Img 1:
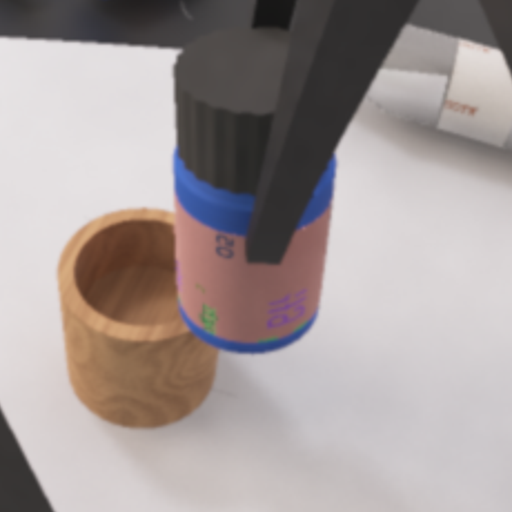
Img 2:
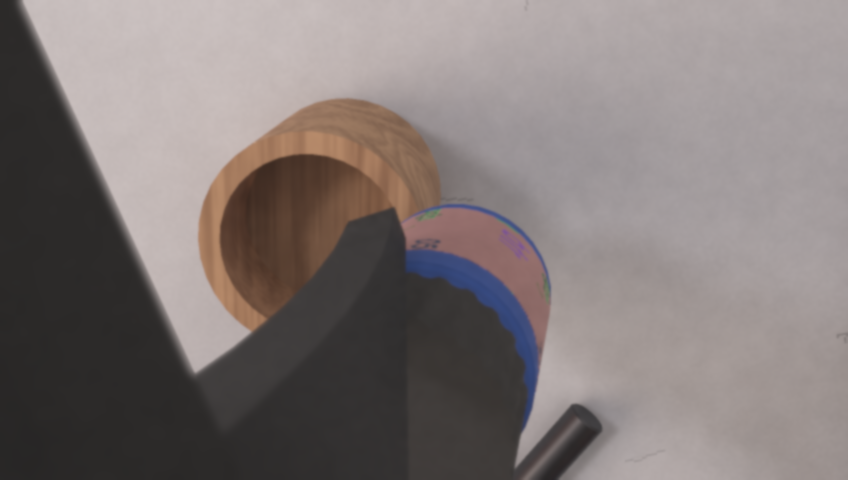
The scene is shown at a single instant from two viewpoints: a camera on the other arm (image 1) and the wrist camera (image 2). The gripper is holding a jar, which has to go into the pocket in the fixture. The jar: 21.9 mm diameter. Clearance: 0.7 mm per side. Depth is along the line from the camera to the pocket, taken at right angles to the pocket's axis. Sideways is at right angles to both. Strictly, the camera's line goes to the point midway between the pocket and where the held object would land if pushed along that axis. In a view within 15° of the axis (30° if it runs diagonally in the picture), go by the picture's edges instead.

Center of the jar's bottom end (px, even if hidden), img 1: x=248, y=308
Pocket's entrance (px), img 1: x=143, y=269
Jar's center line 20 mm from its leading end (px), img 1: x=252, y=212
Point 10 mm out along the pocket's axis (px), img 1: x=143, y=229
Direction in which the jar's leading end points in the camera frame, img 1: [0.06, 0.77, 0.63]
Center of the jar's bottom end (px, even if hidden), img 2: x=461, y=289
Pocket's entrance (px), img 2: x=310, y=245
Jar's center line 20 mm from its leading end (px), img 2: x=433, y=342
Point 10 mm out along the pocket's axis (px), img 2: x=293, y=270
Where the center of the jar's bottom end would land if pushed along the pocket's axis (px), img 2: x=462, y=281
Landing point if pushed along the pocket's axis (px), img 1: x=246, y=320
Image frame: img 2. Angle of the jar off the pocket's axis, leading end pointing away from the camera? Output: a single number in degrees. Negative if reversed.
1.3
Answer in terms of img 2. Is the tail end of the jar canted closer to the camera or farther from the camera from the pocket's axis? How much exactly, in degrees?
1.3° closer
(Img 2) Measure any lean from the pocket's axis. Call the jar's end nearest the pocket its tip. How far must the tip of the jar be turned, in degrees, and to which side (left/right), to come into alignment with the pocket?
6.3 degrees, left
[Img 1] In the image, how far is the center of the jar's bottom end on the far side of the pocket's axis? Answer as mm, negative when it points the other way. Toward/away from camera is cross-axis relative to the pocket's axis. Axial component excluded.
-9
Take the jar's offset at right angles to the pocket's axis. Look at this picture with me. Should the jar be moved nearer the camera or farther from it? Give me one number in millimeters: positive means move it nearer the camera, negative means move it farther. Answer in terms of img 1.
-9 mm
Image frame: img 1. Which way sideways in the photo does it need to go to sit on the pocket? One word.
left
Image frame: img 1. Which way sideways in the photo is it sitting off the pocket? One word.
right
